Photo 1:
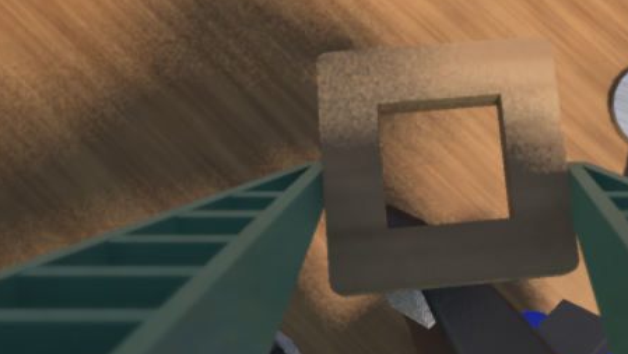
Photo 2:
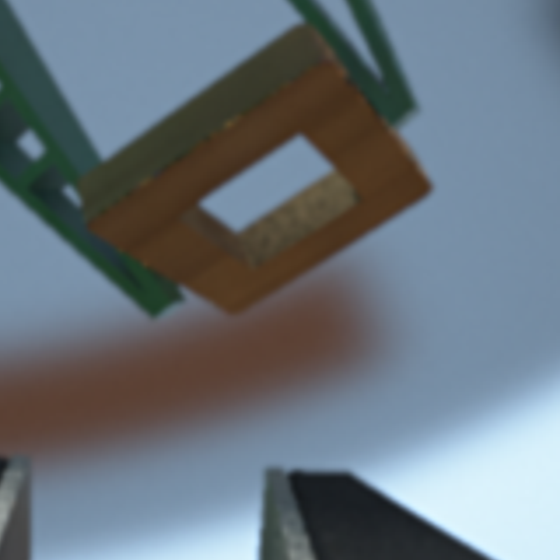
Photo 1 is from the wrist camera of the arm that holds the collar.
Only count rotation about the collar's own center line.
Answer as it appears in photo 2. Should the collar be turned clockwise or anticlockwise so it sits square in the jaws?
Anticlockwise
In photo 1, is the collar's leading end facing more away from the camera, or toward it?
Away
